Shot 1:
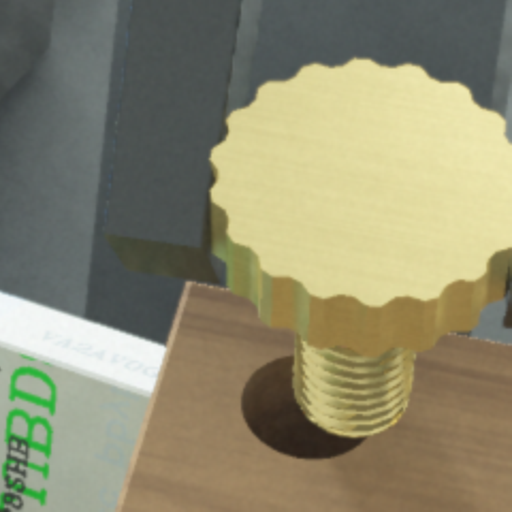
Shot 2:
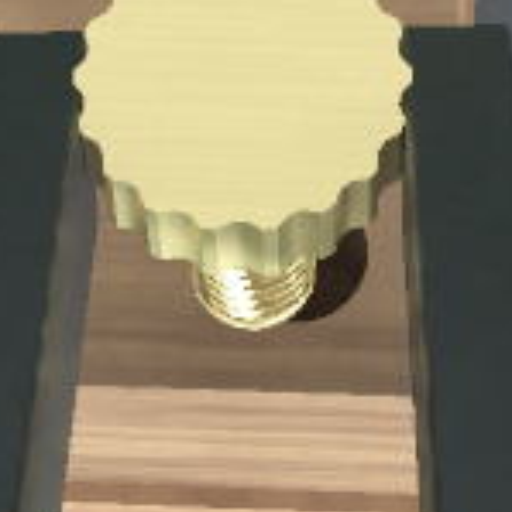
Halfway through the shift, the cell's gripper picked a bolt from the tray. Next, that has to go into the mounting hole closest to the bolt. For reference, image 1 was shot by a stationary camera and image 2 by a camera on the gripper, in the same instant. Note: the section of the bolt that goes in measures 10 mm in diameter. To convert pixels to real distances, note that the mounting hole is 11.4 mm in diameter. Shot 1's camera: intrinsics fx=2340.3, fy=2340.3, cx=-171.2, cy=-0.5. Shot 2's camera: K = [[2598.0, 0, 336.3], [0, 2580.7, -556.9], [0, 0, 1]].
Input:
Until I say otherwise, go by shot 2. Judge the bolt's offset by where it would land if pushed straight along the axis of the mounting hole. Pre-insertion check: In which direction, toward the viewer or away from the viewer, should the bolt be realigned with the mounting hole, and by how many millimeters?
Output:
Away from the viewer, 1.7 mm
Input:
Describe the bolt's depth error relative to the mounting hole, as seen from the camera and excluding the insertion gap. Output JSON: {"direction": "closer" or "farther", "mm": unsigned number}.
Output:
{"direction": "closer", "mm": 1.7}
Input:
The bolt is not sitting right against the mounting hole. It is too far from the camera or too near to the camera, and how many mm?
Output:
Too near to the camera, by 1.7 mm.
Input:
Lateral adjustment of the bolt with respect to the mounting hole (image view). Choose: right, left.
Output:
Right
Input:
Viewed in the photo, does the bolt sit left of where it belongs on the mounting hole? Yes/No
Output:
Yes
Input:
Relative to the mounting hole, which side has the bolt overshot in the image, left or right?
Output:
Left
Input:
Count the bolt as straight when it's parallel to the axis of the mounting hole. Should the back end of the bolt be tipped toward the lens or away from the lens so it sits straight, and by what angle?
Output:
Toward the lens, 6°
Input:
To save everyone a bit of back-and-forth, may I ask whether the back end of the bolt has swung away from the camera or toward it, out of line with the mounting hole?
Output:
Away
